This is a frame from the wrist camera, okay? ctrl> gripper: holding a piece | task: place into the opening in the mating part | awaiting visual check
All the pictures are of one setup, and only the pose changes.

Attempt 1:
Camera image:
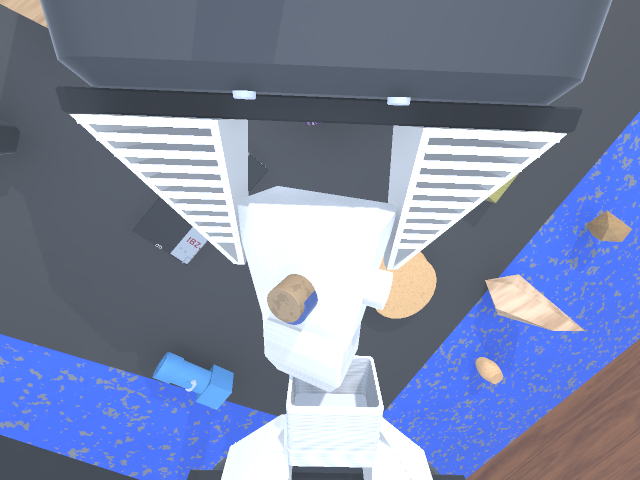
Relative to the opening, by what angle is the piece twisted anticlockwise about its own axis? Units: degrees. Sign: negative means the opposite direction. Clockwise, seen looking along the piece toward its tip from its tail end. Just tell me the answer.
-25

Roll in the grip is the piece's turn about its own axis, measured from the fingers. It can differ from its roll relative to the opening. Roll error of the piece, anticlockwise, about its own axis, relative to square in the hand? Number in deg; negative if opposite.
-25

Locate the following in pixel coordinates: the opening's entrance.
(333, 379)

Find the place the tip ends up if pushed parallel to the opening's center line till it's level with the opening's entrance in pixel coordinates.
(311, 369)

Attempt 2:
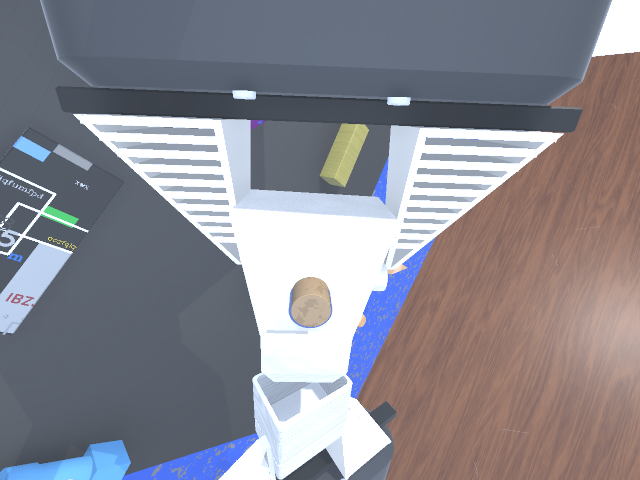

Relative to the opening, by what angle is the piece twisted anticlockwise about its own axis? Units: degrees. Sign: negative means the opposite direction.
-32

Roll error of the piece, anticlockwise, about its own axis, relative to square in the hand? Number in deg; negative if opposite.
3

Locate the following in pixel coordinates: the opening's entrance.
(302, 380)

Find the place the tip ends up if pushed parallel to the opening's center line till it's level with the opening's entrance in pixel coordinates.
(302, 380)

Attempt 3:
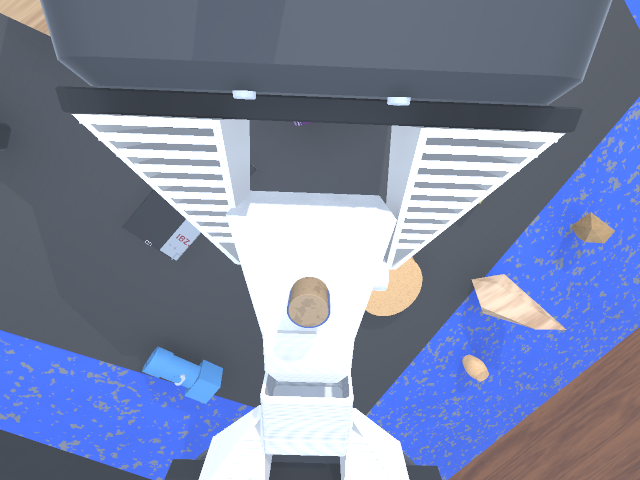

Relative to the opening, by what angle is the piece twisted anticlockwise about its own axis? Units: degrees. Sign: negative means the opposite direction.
0

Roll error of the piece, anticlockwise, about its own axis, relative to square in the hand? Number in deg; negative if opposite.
0

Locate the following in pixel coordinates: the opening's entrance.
(308, 371)

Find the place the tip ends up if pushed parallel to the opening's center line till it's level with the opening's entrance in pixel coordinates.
(308, 371)

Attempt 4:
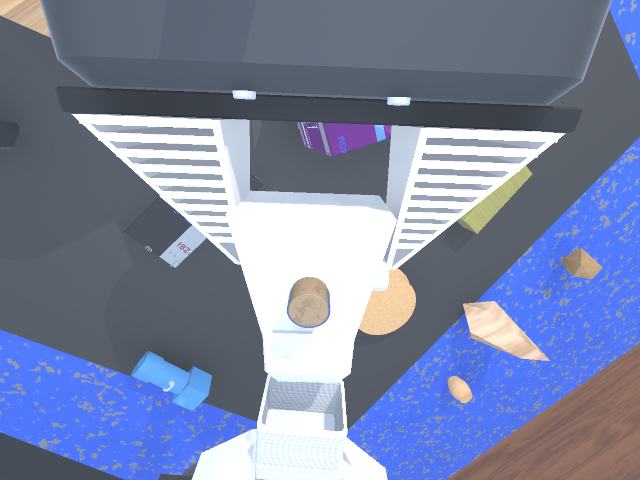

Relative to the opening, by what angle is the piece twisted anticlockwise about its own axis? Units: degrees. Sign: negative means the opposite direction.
1

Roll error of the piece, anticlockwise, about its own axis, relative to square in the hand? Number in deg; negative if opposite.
0

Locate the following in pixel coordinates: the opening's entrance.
(304, 401)

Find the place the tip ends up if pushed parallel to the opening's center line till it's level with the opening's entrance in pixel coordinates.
(304, 394)

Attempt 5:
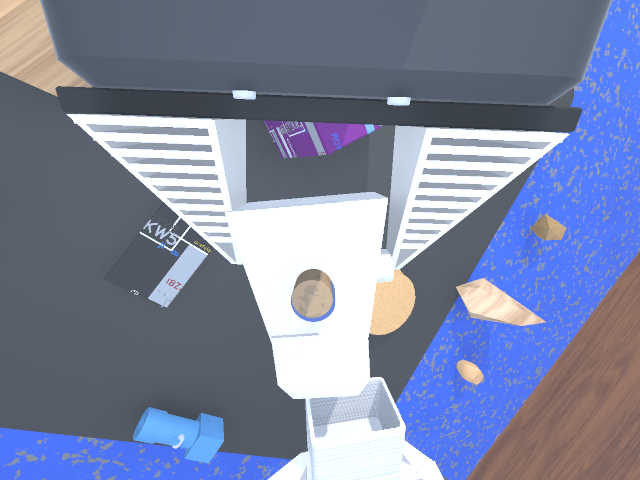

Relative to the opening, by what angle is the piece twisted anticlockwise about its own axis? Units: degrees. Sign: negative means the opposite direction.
-10

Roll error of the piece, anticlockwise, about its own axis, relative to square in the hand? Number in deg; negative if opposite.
-2

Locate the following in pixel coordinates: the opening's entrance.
(351, 406)

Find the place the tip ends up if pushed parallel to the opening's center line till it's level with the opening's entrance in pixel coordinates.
(326, 409)

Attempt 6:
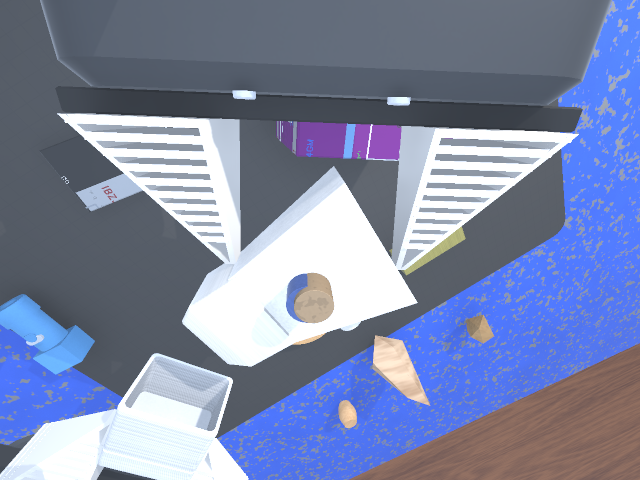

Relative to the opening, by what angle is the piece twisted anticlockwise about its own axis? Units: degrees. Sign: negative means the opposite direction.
3

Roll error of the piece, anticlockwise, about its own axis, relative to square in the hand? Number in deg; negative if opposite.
7

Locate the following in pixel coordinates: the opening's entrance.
(183, 391)

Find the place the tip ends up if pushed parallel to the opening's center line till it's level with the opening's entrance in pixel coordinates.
(187, 382)

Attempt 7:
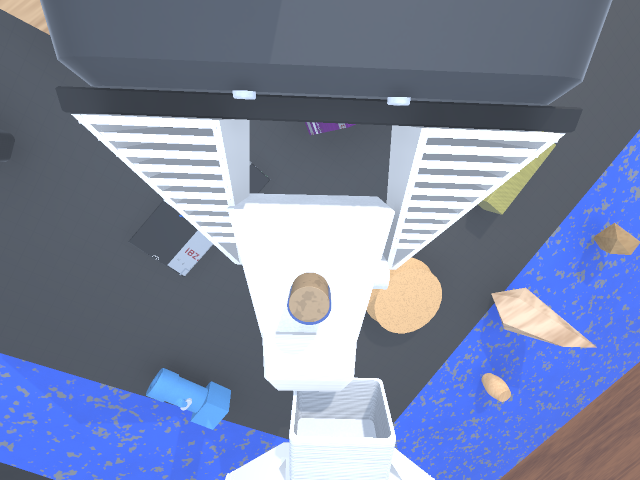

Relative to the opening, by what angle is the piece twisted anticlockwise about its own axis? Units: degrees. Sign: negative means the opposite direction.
0

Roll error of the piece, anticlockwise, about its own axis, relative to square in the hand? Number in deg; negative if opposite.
0

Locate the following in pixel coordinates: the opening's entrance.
(340, 405)

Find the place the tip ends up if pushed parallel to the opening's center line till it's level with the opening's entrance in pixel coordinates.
(309, 381)

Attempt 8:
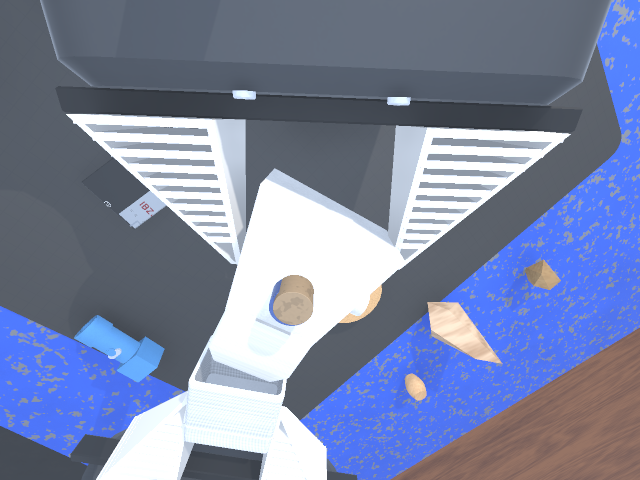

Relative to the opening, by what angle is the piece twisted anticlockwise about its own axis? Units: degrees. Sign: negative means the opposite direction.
0

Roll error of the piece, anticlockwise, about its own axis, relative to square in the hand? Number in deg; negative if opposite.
0

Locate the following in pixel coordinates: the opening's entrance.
(245, 363)

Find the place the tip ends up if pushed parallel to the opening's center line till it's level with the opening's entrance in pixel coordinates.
(246, 363)
